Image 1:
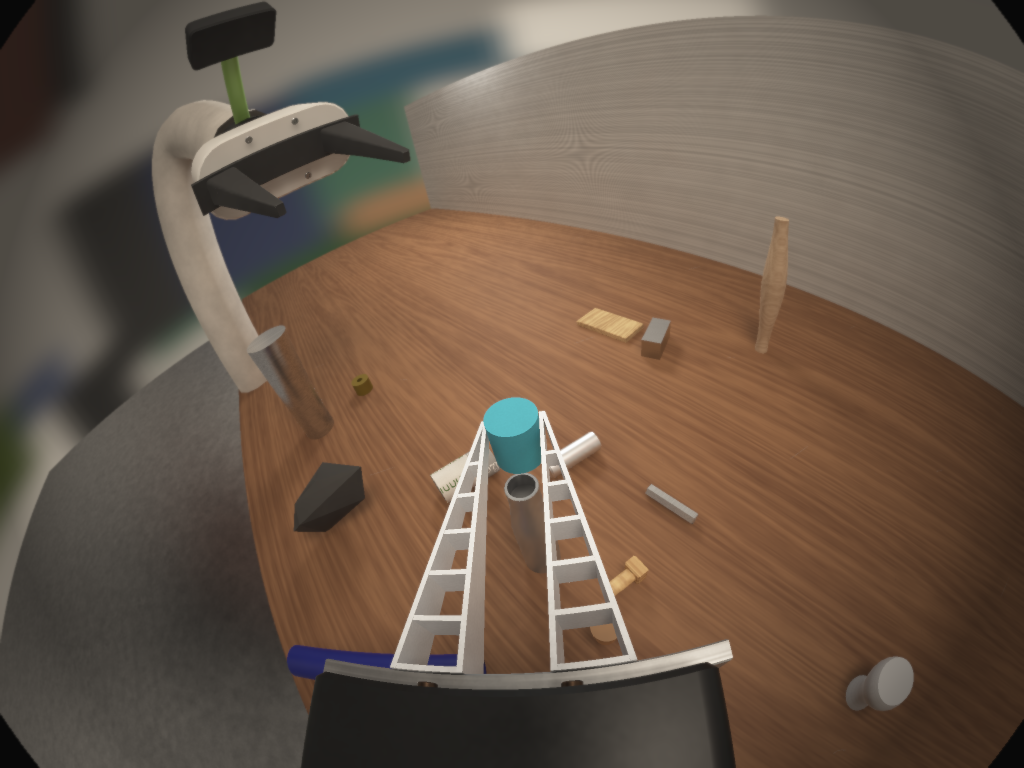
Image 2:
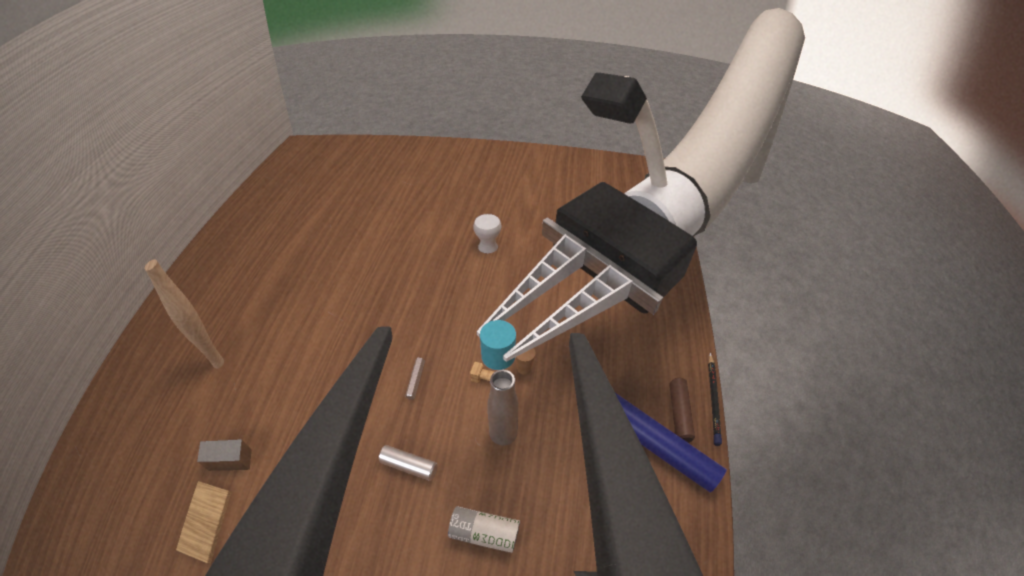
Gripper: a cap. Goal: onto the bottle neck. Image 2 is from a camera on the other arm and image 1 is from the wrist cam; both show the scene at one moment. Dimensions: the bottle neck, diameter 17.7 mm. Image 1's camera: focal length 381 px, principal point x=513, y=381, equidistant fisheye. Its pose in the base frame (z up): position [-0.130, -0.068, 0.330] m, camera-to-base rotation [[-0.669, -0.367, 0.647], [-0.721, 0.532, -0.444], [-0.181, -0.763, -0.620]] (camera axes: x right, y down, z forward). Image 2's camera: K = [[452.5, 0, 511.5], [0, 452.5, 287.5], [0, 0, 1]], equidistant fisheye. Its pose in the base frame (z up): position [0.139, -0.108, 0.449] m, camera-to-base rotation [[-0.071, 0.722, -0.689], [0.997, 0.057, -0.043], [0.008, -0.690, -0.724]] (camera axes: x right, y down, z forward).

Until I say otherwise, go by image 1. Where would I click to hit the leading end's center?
x=520, y=454
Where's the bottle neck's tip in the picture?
x=521, y=486
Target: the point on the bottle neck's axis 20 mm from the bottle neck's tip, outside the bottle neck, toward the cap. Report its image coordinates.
x=514, y=461
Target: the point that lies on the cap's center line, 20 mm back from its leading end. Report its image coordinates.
x=512, y=423
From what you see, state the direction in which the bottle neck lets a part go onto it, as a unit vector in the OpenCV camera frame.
[0.18, 0.76, 0.62]
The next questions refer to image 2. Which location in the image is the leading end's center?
x=498, y=356
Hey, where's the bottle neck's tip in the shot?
x=502, y=379
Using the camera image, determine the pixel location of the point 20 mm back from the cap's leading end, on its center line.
x=497, y=338
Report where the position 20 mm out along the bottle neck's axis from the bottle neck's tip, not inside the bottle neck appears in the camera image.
x=502, y=363
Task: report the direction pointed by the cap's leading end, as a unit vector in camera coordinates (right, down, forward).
[-0.01, 0.69, 0.72]
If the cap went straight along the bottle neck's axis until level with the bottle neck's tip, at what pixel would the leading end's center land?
x=498, y=376
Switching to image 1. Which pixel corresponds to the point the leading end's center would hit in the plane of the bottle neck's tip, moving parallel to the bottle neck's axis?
x=528, y=485
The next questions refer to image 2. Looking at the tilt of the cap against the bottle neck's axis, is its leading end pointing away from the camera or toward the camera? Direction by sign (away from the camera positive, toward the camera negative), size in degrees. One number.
0
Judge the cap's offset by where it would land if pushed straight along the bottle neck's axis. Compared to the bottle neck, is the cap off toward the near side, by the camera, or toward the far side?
Toward the far side, 3.0 mm.
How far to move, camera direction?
3.0 mm toward the camera.
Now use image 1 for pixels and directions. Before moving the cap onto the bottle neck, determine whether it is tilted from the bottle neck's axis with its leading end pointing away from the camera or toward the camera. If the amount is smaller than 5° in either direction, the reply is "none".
none
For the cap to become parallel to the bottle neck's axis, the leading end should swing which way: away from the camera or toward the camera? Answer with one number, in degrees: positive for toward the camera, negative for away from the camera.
0
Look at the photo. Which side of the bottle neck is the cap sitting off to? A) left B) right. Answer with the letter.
B
